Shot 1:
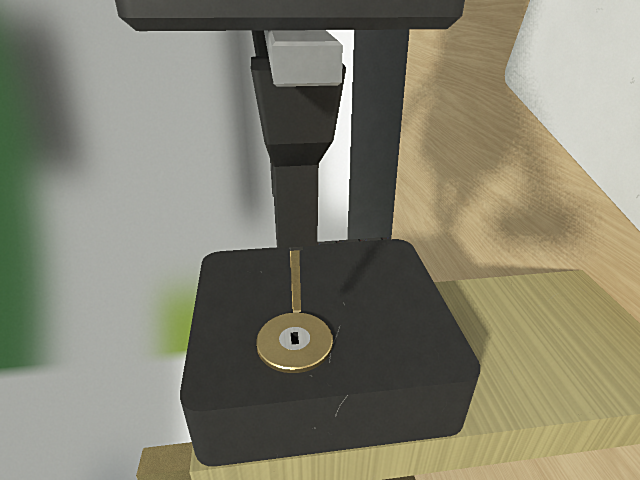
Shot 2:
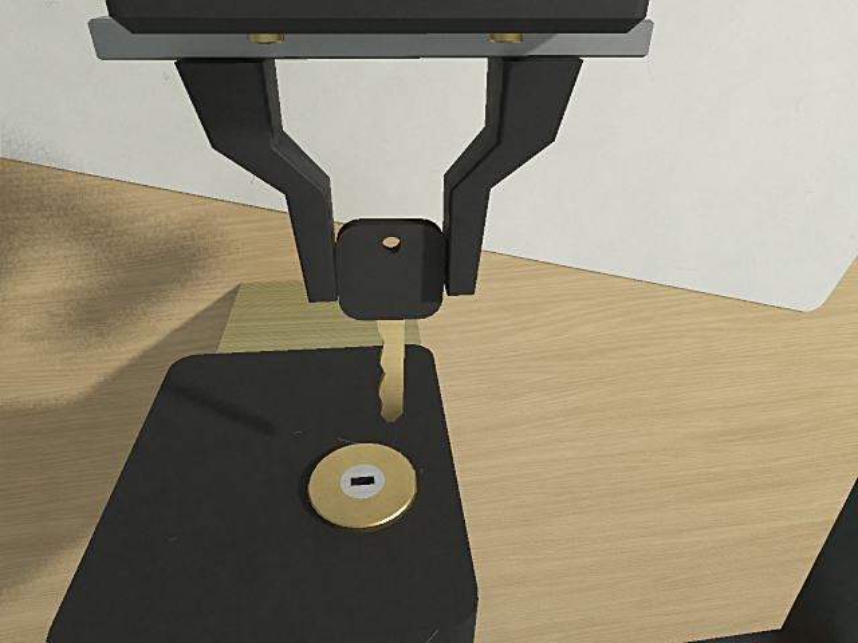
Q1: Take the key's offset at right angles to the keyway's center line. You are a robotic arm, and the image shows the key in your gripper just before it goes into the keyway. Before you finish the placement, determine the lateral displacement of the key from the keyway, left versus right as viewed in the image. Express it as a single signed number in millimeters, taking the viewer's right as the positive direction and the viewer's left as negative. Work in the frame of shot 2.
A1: +8 mm
